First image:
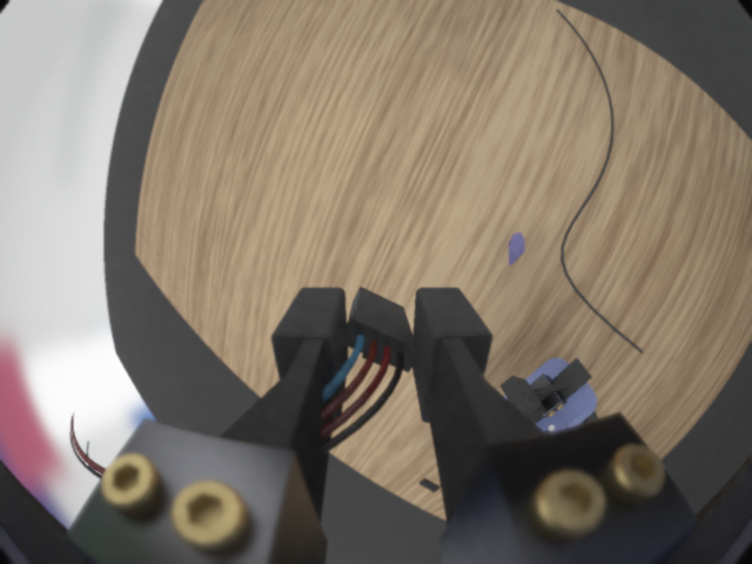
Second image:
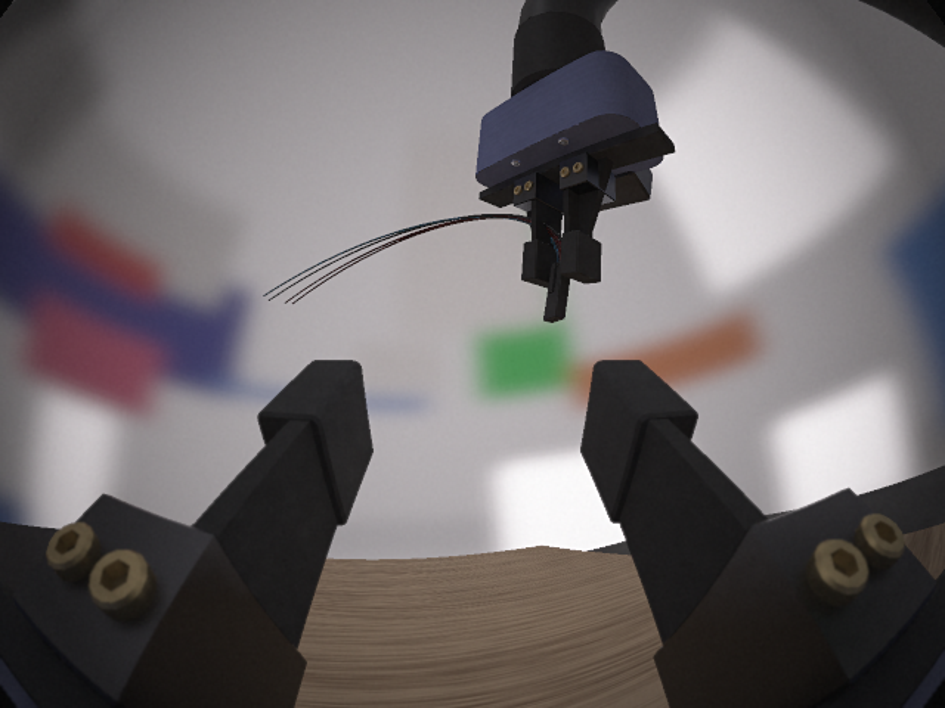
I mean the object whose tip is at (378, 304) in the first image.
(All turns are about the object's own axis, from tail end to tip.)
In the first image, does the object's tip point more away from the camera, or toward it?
away
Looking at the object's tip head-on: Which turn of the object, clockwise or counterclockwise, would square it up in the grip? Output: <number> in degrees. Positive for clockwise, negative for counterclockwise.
26
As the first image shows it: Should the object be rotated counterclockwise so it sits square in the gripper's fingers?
yes
